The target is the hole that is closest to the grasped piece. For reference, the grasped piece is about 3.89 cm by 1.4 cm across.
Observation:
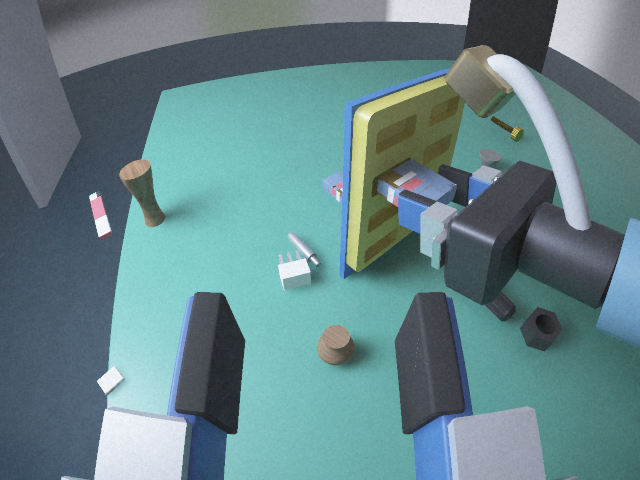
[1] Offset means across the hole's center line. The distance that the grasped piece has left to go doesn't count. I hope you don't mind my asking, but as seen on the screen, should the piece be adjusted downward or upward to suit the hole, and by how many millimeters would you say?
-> Downward, 2 mm
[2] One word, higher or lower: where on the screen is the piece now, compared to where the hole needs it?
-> higher
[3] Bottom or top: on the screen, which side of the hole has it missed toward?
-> top
